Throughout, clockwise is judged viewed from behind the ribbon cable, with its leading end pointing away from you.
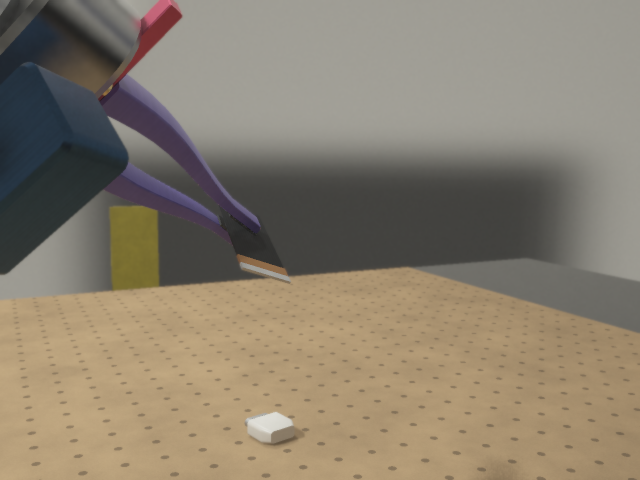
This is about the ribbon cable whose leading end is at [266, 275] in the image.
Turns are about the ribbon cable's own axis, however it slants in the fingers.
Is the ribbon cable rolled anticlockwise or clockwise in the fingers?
Clockwise

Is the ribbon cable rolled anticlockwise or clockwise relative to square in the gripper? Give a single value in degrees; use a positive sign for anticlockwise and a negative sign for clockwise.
-19
